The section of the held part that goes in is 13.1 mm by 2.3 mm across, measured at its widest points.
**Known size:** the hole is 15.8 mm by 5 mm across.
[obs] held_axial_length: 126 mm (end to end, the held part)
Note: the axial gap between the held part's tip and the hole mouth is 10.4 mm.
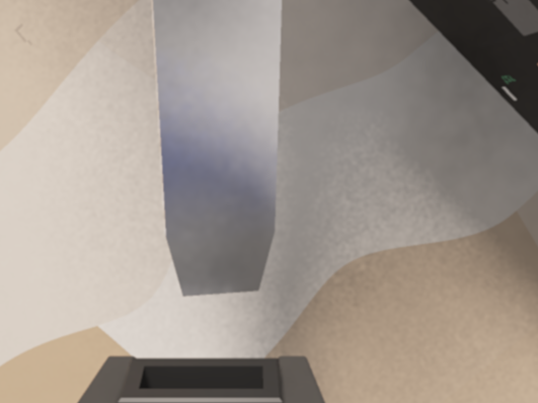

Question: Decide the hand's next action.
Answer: Tilt the held part's rear end 4° toward the camera, pivoting on its tip. Roll it 11° clockwise, as seen from its rear end. Shift the held part 2.7 mm left and 3.8 mm toward the camera. Then push it straight in.
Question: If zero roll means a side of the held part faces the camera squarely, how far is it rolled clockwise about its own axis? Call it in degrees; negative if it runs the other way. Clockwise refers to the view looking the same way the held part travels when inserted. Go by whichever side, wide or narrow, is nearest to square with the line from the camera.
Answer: -9
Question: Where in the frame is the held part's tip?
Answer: (220,291)
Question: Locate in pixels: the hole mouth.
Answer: (202,376)
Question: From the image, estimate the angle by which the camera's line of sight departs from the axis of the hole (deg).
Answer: 54°
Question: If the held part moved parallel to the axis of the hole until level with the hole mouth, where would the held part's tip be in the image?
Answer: (222,359)
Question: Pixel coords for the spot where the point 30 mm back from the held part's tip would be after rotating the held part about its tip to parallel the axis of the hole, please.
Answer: (214,29)
